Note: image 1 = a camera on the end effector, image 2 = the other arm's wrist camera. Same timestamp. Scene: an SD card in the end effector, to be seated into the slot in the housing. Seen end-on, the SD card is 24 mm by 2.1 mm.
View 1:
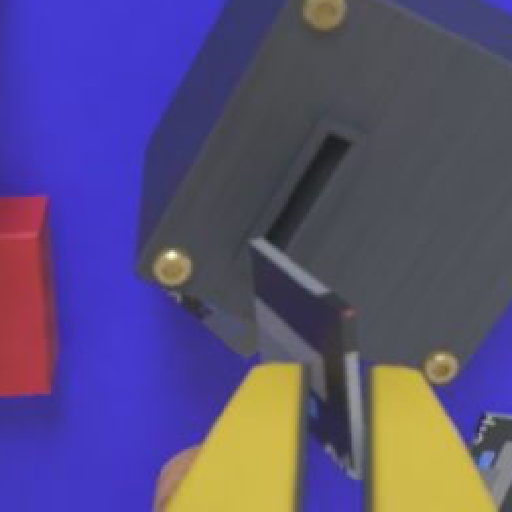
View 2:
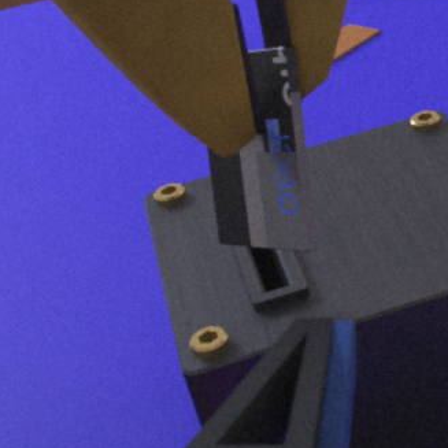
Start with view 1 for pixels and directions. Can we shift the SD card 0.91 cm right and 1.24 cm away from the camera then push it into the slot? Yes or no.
No. That move goes the wrong way. Swing the SD card's back end 20° left and 13° away from the camera, pivoting on its leading end. Turn it 30° clockwise, as seen from its back end. Move the SD card 0.91 cm right and 1.24 cm towards the camera. Then guide it straight in.
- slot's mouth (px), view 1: (302, 202)
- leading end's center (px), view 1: (261, 310)
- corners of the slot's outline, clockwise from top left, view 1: (329, 135), (352, 145), (275, 267), (253, 258)
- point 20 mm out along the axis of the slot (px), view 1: (316, 276)
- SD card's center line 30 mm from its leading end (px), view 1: (347, 390)
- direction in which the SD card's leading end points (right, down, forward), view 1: [-0.45, -0.10, 0.89]
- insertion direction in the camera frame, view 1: [-0.14, -0.38, 0.91]
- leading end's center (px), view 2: (266, 246)
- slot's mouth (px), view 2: (262, 248)
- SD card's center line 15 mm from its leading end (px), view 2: (255, 156)
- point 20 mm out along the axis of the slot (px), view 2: (237, 153)
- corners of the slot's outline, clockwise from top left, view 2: (238, 217), (260, 211), (289, 283), (265, 291)
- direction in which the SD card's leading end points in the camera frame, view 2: [0.10, 0.98, 0.14]
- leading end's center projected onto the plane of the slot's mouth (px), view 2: (279, 294)
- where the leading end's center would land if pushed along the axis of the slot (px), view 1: (257, 273)
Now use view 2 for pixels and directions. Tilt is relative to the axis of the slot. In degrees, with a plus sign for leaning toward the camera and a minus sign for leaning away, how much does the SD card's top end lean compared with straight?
-23°
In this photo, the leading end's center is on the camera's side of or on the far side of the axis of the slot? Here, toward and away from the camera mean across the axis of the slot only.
camera's side
